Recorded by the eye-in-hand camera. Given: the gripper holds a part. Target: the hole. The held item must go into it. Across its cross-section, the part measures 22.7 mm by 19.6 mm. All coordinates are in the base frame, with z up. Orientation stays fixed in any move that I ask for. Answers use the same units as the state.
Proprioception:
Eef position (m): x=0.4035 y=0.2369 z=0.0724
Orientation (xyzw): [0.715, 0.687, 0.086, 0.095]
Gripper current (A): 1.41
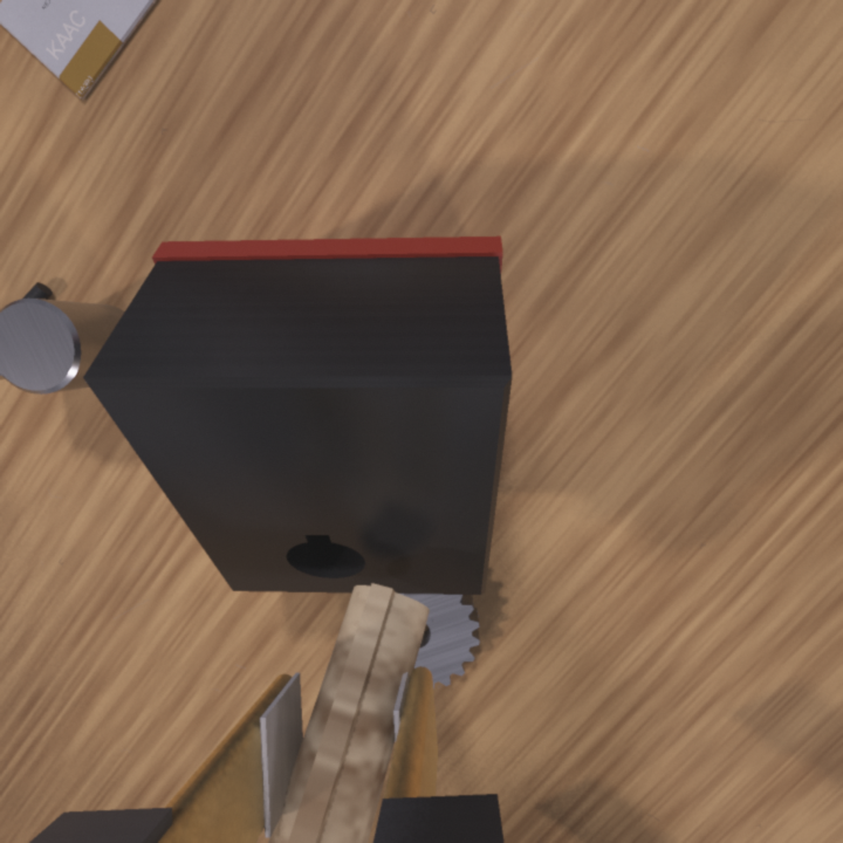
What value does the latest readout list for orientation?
[0.715, 0.687, 0.086, 0.095]
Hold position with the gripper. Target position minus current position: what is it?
x=0.0000 y=0.0000 z=0.0000
